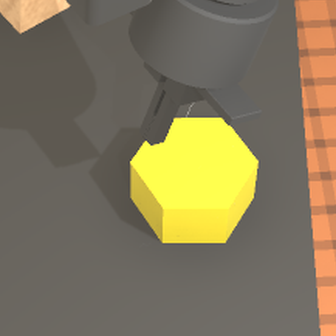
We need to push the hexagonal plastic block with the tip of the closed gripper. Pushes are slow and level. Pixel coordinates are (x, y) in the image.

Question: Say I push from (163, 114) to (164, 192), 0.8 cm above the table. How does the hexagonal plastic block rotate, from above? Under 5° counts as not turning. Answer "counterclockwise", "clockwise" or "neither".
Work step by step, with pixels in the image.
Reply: In the image, it goes mostly down.
The center of mass is at (193, 180). Projected to the push's height, it's at (192, 190).
The push's line passes left of the center of mass.
Pushing down, left of the center of mass, turns it counterclockwise.
Answer: counterclockwise
